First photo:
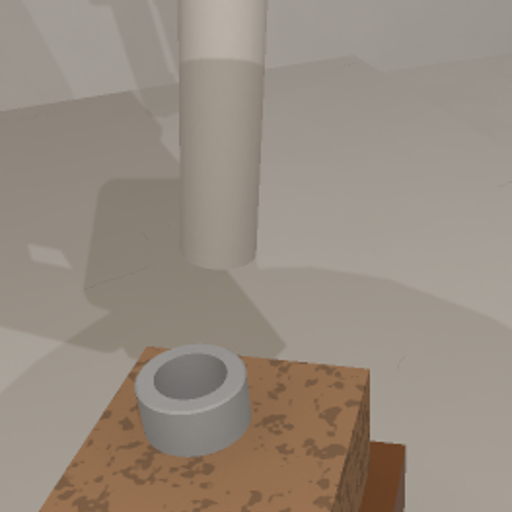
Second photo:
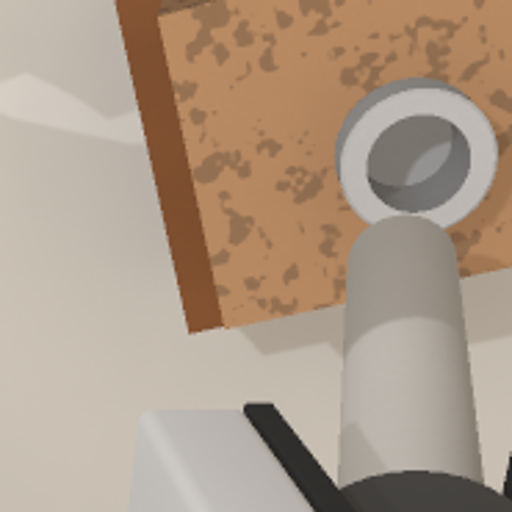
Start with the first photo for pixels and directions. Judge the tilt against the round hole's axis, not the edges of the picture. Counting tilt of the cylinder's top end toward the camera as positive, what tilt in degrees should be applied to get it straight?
2°
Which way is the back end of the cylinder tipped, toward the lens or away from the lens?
Away from the lens
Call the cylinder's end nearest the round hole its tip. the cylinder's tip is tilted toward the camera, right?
yes
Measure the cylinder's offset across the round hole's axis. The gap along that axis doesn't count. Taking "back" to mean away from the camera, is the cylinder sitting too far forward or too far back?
too far back
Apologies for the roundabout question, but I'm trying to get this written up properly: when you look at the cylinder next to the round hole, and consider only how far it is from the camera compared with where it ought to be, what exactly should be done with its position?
Move it closer to the camera
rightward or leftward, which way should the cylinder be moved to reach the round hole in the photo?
leftward
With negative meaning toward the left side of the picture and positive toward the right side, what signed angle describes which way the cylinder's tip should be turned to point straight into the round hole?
+8°
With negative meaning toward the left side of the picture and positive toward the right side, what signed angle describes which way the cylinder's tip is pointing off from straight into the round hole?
-8°
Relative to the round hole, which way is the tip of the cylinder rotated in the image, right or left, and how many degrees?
Left, 8 degrees
